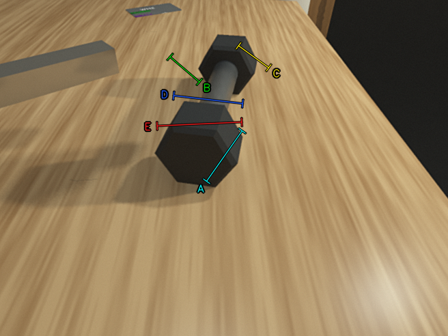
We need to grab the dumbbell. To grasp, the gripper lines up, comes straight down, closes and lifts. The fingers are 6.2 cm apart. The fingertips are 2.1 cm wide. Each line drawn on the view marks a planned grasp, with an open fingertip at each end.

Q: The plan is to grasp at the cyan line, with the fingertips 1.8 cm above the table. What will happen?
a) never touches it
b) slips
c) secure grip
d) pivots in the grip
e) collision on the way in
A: d
